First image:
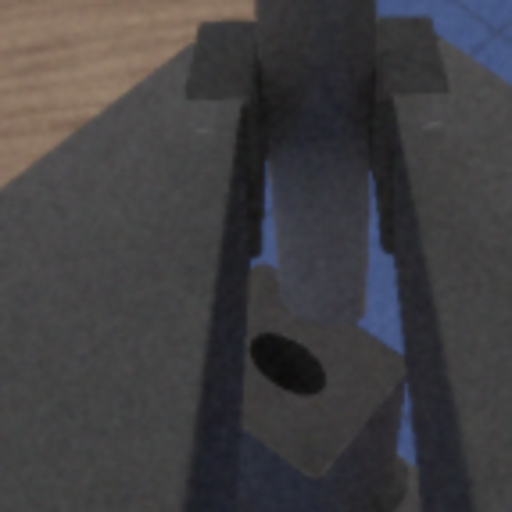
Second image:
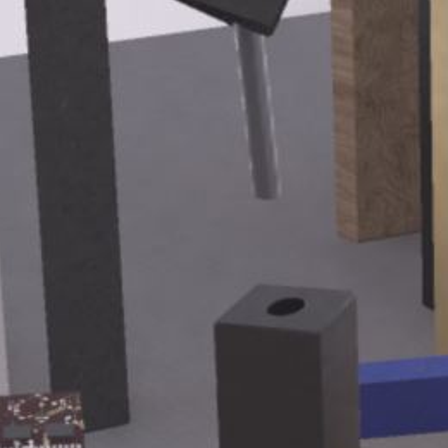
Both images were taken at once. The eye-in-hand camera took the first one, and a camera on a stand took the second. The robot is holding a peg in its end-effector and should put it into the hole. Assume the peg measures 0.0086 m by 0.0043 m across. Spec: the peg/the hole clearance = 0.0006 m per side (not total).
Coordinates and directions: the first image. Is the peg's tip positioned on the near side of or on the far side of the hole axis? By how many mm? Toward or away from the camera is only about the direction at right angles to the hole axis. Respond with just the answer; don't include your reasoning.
4 mm to the near side

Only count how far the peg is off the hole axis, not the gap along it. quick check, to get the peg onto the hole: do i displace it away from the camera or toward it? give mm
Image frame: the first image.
away from the camera, 4 mm

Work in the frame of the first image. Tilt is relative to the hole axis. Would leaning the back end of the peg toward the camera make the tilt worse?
Yes

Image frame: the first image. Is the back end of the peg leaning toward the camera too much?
Yes

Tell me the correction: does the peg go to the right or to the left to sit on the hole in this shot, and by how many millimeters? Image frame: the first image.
To the left, 4 millimeters

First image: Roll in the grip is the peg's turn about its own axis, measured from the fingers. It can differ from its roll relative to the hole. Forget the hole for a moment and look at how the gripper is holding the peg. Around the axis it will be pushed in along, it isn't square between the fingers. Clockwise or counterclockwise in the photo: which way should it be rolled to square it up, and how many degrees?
counterclockwise, 16 degrees

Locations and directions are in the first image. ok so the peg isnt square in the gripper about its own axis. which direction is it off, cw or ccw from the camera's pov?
cw

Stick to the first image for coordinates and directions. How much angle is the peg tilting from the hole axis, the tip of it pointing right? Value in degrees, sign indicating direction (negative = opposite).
+1

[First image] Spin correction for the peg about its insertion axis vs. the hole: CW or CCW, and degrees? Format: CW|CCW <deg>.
CW 23
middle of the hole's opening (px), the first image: (287, 363)
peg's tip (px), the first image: (323, 302)
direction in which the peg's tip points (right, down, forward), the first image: [0.00, 0.55, 0.83]
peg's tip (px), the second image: (267, 193)
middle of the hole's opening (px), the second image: (285, 306)
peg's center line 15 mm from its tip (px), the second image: (256, 99)
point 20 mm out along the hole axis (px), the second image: (281, 186)
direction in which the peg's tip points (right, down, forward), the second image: [0.15, 0.96, 0.22]
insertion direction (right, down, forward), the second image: [0.08, 0.97, 0.23]
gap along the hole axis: 20 mm
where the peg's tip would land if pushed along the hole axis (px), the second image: (271, 315)
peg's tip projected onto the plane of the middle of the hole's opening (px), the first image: (320, 394)

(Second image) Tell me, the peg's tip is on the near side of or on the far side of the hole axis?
near side

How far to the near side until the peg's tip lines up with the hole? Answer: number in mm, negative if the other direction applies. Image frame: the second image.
-5

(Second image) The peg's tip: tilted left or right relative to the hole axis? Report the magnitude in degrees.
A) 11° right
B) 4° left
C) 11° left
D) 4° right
D

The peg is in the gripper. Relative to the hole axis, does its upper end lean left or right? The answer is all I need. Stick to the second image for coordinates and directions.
left
